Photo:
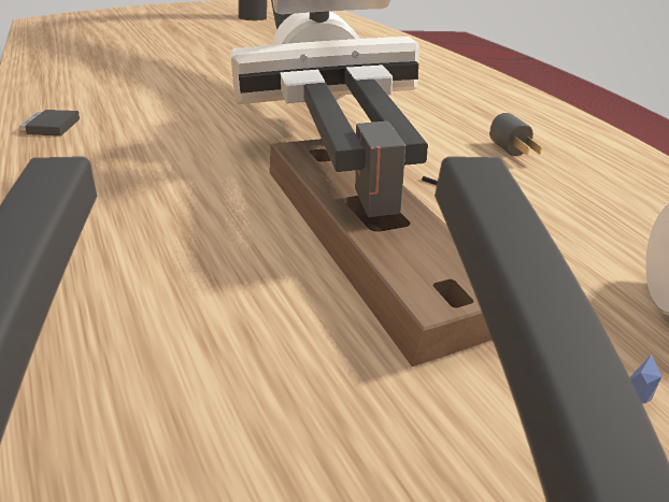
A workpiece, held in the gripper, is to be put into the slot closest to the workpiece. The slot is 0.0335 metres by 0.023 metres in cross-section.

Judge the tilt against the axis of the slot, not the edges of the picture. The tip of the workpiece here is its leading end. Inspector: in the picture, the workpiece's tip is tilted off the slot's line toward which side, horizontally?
Right
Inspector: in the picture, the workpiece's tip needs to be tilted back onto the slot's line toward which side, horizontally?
Left
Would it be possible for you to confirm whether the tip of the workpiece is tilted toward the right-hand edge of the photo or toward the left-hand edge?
It is tilted toward the right-hand edge.
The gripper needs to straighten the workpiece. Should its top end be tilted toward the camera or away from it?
away
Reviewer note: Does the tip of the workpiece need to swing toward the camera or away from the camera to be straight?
The tip needs to swing 3.8° toward the camera.
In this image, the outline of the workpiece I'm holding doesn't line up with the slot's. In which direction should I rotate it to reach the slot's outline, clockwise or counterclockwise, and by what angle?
Counterclockwise, 13.3°.
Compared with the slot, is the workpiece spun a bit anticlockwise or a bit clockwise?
clockwise
